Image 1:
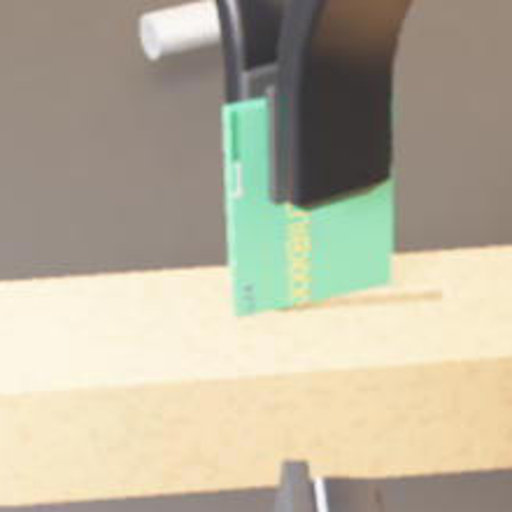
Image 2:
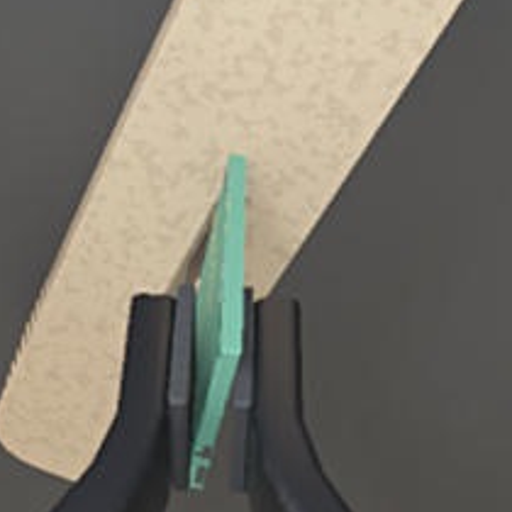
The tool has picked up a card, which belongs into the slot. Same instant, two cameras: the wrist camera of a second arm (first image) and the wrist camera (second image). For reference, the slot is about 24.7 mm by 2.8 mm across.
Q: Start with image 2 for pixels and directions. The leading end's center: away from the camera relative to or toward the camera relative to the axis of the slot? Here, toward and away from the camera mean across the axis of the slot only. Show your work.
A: Image 2: leading end at (220, 227), slot at (198, 260)
Image 1: leading end at (311, 299), slot at (360, 298)
Let g be the gap along the axis, d the offset away from image 2's camera, and s the offset to the right in image 2
s ≈ 1.7 mm
In image 2 it looks -4.8 mm out along the axis: 0.69 g + 0.73 d - 0.01 s = -4.8
In image 1 it looks -6.9 mm across the axis (right is positive): 0.89 d - 0.46 s = -6.9
Solving: g = 0.3 mm, d = -6.9 mm
Answer: toward
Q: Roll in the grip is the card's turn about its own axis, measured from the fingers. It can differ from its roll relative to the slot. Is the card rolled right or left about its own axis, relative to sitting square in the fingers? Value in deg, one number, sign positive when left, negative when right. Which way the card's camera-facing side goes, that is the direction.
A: -9
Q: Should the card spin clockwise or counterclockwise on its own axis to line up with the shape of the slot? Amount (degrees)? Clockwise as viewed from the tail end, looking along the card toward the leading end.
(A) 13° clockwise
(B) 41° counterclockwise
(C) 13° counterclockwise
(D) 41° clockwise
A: A
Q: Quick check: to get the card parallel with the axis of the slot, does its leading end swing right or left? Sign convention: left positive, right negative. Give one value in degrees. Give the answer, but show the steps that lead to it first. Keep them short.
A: Leading end at (220, 227)
30 mm back along its center line: (211, 411)
If it were straight, that would be at (180, 407)
The difference has a component of 30.1 px right
At about 9.31 px/mm, that's 30.1 / 9.31 = 3.2 mm
Its tail end leans asin(3.2 / 30) = 6° that way, so its leading end points left
Answer: -6
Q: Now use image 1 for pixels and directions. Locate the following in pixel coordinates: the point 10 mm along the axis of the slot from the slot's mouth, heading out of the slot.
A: (364, 239)
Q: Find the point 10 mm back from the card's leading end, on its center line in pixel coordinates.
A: (311, 237)
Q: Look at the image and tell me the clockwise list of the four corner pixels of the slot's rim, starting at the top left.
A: (273, 298), (442, 286), (447, 297), (277, 309)
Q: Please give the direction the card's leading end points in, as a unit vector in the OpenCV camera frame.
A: [0.08, 0.86, 0.50]
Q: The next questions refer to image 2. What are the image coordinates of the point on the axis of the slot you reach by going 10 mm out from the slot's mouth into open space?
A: (186, 314)
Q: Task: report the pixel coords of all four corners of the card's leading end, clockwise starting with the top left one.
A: (229, 152), (246, 154), (212, 293), (196, 291)
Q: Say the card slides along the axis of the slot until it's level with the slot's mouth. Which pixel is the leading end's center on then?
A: (220, 225)
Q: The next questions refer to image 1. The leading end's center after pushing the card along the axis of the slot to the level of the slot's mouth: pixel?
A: (311, 301)
